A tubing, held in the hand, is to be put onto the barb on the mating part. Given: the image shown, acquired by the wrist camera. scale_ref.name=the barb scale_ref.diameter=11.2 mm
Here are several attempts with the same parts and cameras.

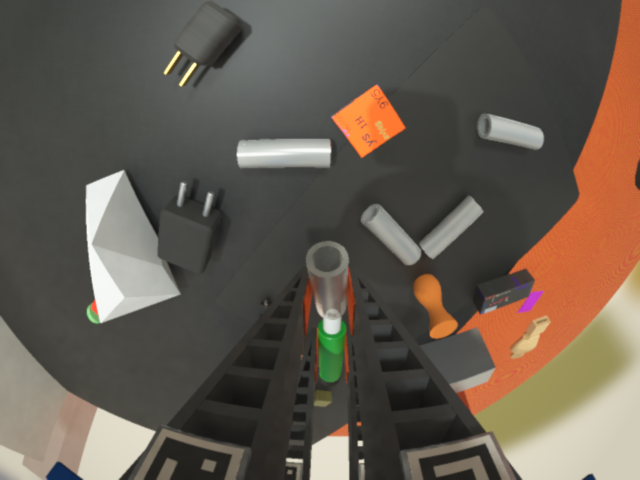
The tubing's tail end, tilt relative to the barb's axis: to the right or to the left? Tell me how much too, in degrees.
2° left
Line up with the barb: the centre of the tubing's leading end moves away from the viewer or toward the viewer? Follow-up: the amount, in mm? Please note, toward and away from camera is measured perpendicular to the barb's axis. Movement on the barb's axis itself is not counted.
6 mm away
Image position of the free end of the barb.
(332, 314)
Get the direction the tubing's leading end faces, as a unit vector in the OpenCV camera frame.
[0.07, 0.59, 0.80]

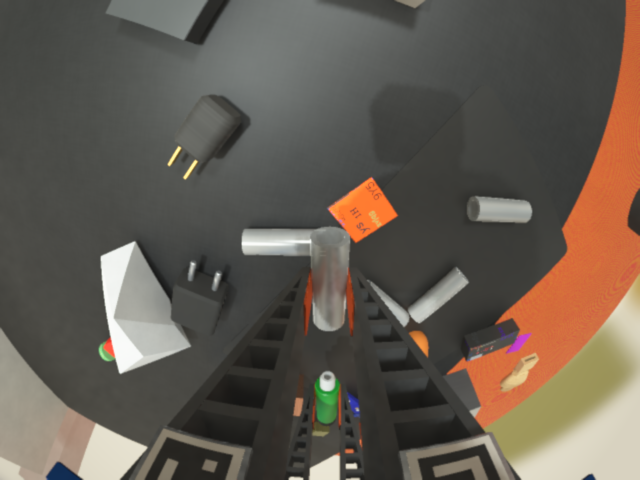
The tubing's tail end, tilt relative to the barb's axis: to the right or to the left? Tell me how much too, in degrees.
0°
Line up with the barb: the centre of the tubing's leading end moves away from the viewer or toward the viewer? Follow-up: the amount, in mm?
0 mm
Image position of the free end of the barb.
(327, 376)
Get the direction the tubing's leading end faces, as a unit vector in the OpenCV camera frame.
[0.01, 0.85, 0.52]

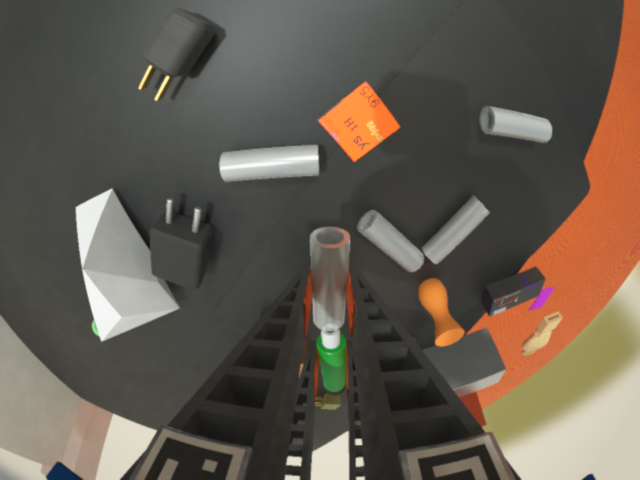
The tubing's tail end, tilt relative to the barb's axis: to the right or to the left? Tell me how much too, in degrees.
4° right
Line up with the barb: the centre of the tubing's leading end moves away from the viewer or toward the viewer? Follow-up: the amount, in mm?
4 mm away
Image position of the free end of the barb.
(330, 329)
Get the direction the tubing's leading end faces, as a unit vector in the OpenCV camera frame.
[0.01, 0.85, 0.52]

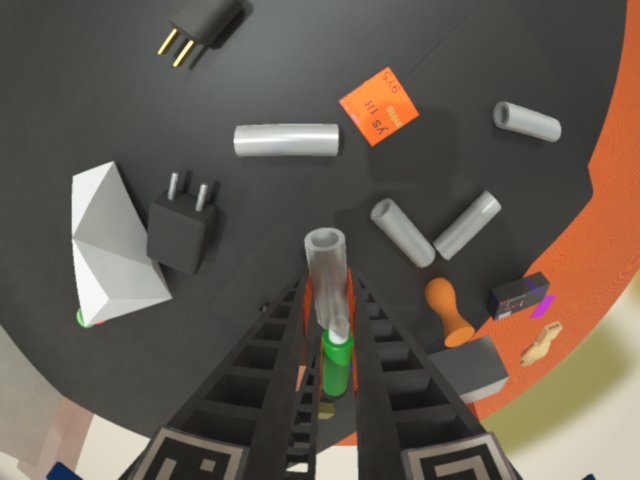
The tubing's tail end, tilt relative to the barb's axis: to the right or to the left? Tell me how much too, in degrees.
5° left
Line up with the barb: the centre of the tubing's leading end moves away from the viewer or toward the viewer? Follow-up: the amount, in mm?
0 mm
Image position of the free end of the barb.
(339, 321)
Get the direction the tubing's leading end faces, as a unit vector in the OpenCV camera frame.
[0.10, 0.83, 0.55]

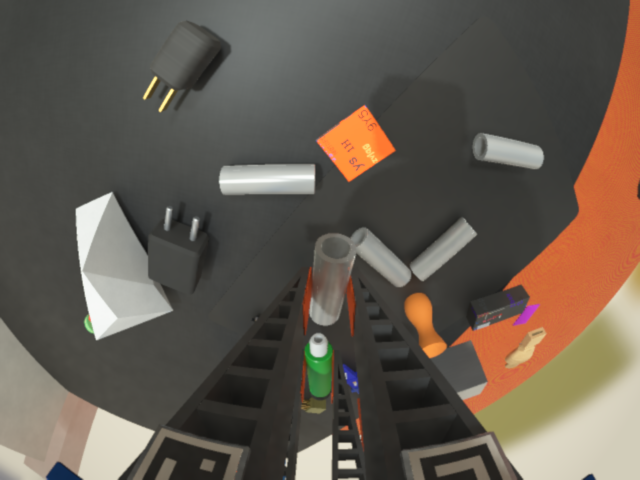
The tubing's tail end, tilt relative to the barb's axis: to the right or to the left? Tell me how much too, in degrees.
5° right
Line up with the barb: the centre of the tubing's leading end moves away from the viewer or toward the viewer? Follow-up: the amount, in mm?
1 mm toward
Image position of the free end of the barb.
(318, 339)
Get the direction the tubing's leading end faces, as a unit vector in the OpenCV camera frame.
[-0.07, 0.72, 0.69]

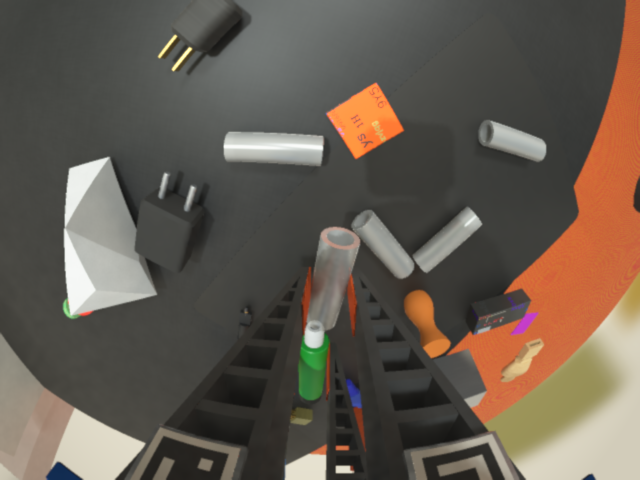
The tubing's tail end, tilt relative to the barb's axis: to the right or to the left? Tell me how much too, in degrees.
6° right
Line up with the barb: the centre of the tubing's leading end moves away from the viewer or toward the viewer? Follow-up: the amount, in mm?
2 mm away
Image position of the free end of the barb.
(314, 326)
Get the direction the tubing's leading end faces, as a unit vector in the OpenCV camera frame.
[-0.15, 0.84, 0.52]

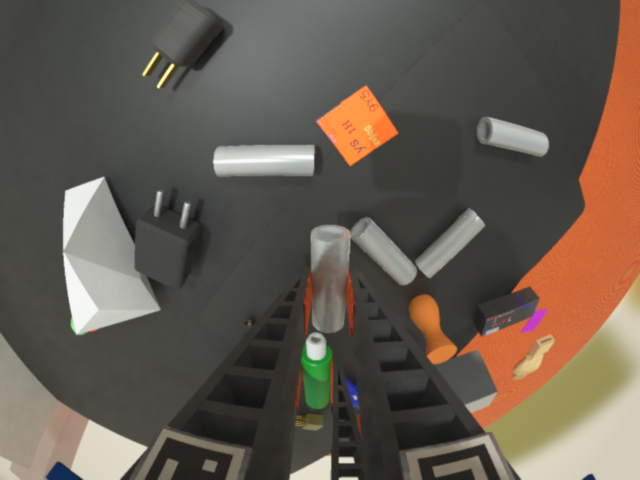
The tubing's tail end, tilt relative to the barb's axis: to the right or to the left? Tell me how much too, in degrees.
0°
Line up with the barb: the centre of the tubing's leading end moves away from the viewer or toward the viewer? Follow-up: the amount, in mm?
2 mm toward
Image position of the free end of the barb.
(316, 338)
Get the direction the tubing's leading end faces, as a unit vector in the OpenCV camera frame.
[0.00, 0.90, 0.44]

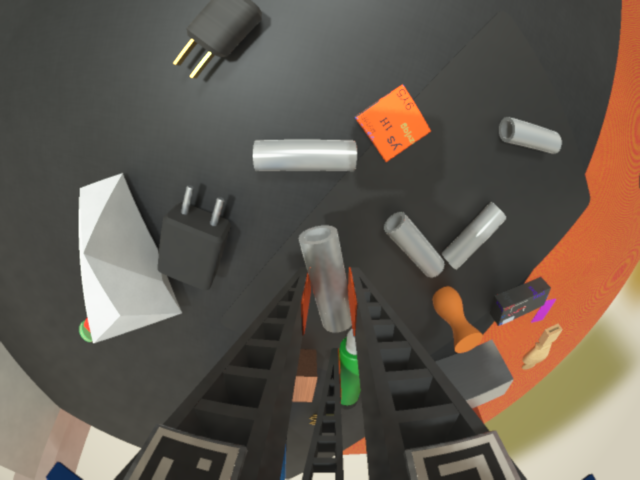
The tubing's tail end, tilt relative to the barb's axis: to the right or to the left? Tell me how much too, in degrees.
12° left
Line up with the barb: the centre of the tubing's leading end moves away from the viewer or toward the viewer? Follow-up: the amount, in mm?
2 mm away
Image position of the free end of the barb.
(357, 332)
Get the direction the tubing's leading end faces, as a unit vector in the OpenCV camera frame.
[0.20, 0.88, 0.43]
